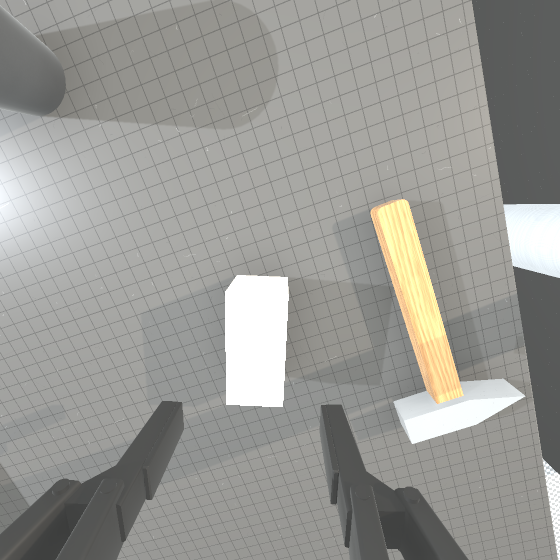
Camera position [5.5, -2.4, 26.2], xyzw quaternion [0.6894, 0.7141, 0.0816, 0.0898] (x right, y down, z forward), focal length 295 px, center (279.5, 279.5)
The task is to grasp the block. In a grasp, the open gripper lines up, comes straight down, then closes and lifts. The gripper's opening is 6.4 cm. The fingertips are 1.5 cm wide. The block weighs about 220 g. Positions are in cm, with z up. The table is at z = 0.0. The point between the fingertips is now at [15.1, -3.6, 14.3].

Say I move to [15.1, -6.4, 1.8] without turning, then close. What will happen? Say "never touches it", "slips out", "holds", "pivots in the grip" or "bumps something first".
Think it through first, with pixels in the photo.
Open fingertips: [199, 316] and [271, 318]
Their height above the table: 1.8 cm
Way in: a finger hits the block at [270, 326].
Answer: bumps something first

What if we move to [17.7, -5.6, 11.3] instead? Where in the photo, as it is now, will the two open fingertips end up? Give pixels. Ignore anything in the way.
[168, 417] and [277, 419]

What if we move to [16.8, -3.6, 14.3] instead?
[185, 446] and [317, 449]

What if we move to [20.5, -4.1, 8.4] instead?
[207, 424] and [298, 426]

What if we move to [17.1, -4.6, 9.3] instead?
[195, 388] and [293, 390]

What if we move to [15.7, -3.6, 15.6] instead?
[174, 448] and [322, 451]

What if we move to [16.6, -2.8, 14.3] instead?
[201, 442] and [334, 445]

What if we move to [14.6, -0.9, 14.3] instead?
[241, 408] and [379, 411]

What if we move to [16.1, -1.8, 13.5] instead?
[225, 422] and [352, 425]
